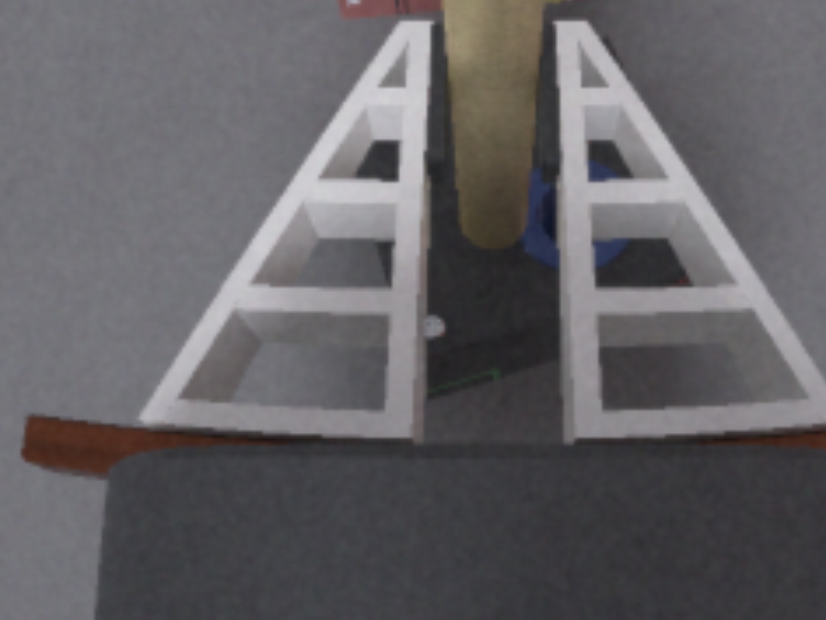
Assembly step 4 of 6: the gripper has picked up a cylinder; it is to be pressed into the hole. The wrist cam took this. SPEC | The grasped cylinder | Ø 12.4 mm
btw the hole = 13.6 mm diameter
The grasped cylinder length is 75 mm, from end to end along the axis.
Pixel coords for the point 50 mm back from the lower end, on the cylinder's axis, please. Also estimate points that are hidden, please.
(493, 69)

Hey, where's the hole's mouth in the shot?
(574, 212)

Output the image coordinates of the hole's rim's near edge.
(573, 245)

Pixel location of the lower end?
(493, 218)

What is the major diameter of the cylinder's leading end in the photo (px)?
67 px

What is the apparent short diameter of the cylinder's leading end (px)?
60 px

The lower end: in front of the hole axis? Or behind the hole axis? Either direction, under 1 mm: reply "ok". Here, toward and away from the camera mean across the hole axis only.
In front

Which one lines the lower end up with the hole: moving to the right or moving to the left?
Right

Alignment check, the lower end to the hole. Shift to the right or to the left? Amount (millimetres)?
Right, 15 mm

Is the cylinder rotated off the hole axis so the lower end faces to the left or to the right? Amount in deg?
Left, 1 degree

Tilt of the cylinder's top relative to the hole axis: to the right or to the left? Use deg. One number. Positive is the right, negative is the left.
1

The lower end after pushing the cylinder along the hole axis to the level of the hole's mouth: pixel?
(493, 223)
